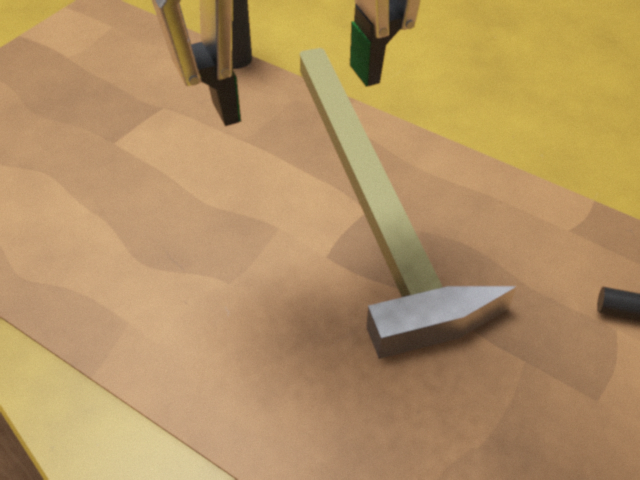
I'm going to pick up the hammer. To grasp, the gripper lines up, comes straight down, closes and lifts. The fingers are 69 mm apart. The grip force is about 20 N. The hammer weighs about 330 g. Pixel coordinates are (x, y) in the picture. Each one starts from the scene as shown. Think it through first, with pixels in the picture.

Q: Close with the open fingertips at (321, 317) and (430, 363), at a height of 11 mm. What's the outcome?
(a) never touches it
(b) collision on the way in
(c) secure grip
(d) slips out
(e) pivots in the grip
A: Way in: clear.
The fingers overlap it by 12 mm from their tips.
They meet a corner or a slope.
That's too steep for friction to hold.
Answer: d

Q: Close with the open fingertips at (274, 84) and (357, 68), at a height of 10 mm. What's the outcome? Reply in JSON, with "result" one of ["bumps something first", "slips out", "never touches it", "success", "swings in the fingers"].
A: Way in: clear.
The fingers overlap it by 7 mm from their tips.
Width at the pads: 19 mm
Once gripped, the pads press on it head-on.
Weight: about 330 g
Center of mass: (417, 289), 218 mm horizontally from the middle of where it's gripped
That's more twist than the pads can resist.
Answer: {"result": "swings in the fingers"}

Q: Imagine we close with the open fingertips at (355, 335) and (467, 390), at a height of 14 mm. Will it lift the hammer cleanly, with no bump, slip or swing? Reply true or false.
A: Way in: clear.
The fingers overlap it by 8 mm from their tips.
They only catch its edge, so the first finger pushes it aside.
Answer: false
